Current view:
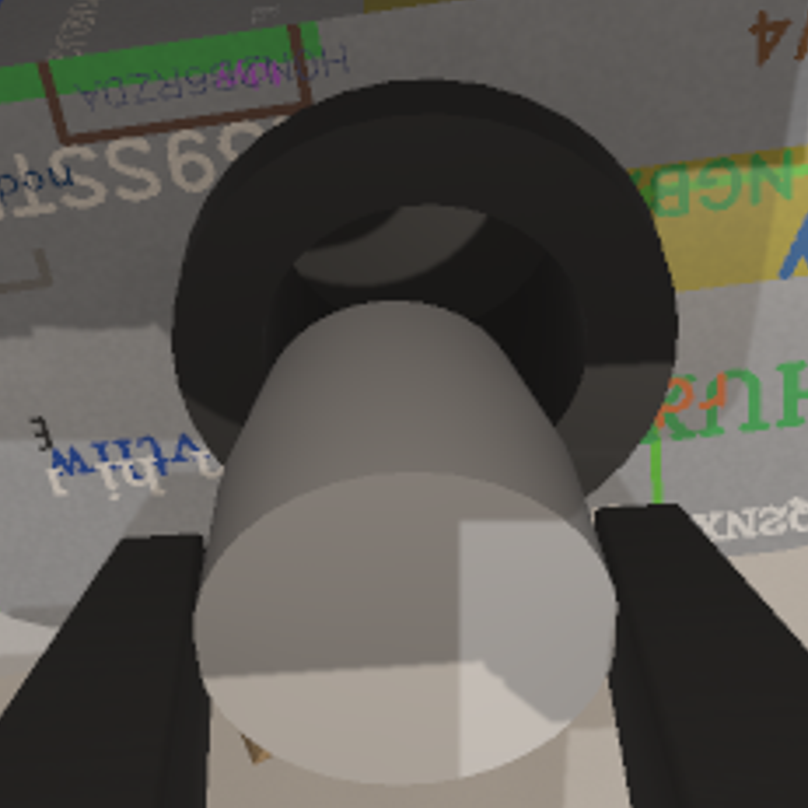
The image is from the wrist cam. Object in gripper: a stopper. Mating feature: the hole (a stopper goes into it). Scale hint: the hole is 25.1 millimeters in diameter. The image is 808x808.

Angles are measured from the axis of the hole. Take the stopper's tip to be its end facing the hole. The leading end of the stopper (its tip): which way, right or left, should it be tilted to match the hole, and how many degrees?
Right, 2°
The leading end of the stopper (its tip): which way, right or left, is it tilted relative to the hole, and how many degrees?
Left, 2°
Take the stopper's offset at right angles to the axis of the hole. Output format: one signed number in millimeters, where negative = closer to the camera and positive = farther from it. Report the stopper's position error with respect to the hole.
0.7
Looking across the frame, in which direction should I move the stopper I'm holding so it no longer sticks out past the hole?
To the right.
